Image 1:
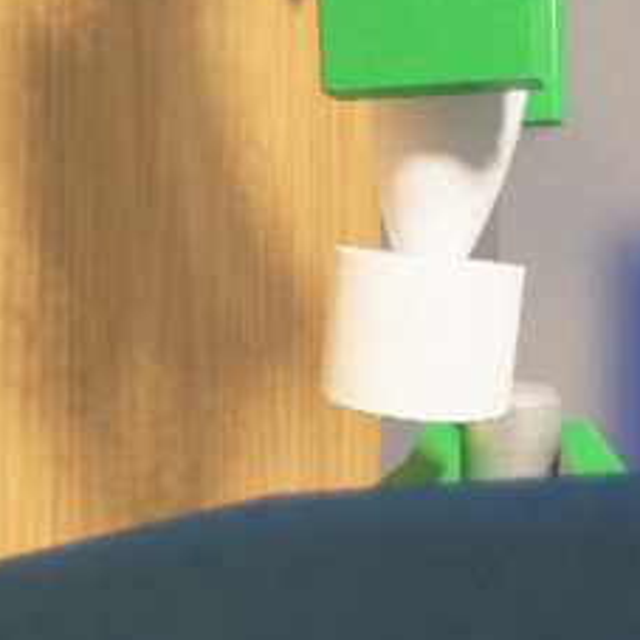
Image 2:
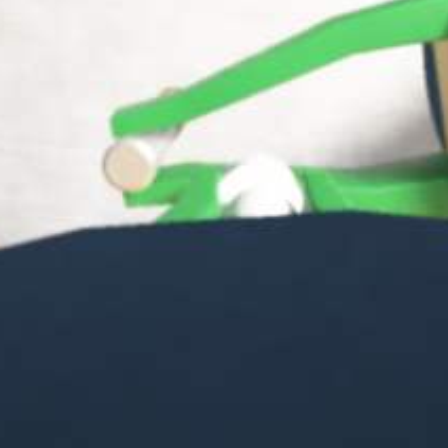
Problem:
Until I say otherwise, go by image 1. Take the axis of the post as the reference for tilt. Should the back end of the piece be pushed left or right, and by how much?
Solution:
Left, 5°
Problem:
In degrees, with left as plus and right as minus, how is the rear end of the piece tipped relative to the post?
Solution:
-5°
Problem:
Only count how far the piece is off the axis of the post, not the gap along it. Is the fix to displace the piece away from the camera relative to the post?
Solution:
Yes
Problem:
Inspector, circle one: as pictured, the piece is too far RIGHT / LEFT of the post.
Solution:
Left
